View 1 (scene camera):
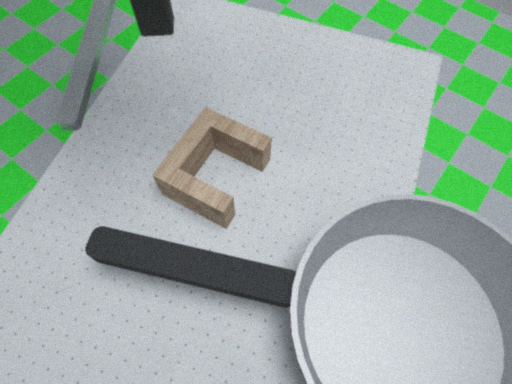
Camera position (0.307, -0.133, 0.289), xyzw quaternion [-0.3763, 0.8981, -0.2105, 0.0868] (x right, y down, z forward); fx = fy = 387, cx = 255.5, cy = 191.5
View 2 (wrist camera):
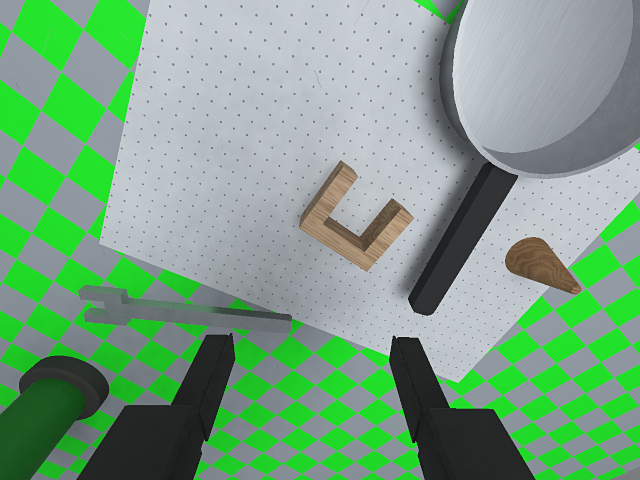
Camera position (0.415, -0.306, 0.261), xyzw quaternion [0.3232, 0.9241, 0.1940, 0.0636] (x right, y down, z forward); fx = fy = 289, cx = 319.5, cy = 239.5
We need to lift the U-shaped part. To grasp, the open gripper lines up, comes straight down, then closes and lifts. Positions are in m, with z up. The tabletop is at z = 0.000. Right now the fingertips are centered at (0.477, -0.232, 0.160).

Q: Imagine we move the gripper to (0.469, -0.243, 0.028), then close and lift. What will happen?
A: It's held firmly, and lifts cleanly.

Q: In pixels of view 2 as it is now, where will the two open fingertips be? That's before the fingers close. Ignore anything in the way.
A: (272, 219) and (356, 221)

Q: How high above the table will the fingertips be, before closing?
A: 0.028 m
